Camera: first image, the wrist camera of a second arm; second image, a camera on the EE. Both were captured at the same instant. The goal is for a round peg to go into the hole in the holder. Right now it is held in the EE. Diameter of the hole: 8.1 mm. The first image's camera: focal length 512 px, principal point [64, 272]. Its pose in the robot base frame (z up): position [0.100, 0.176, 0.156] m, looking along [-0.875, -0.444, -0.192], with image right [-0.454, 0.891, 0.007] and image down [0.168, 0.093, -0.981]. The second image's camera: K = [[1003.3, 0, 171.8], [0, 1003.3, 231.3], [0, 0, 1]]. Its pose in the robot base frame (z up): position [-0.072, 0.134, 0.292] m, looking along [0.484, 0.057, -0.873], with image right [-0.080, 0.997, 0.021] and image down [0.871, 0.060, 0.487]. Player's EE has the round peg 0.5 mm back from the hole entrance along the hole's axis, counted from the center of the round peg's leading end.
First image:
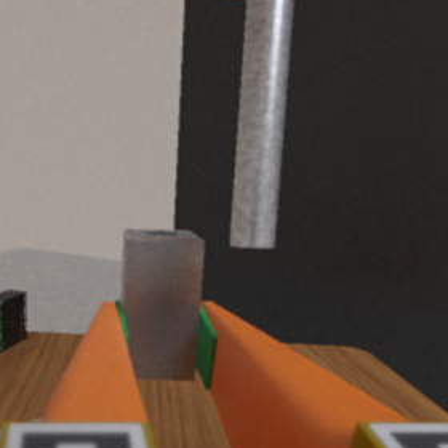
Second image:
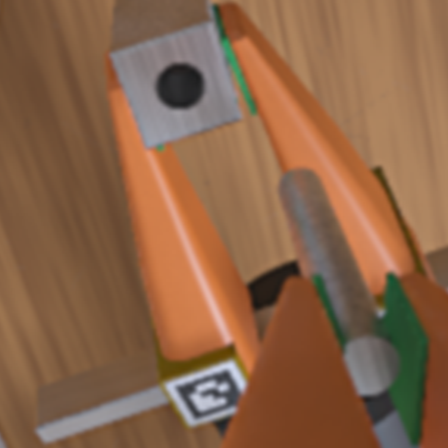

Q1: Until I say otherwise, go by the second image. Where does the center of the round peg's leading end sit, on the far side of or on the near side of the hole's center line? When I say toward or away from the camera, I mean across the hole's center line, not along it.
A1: far side
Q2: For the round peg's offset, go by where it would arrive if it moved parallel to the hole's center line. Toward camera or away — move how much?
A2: 22.2 mm toward the camera.
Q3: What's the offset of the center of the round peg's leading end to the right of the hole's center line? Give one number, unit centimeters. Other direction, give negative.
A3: +1.53
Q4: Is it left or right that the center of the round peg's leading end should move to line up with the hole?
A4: left
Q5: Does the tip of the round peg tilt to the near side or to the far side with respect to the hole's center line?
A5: far side
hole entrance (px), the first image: [163, 233]
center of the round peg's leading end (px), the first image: [251, 246]
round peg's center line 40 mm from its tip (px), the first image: [268, 21]
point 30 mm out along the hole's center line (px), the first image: [170, 97]
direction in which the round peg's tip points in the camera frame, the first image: [-0.04, 0.99, 0.09]
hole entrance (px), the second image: [180, 86]
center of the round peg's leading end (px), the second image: [300, 189]
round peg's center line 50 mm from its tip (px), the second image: [355, 335]
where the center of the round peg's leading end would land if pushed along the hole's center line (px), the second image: [300, 187]
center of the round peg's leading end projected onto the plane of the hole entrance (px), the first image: [251, 249]
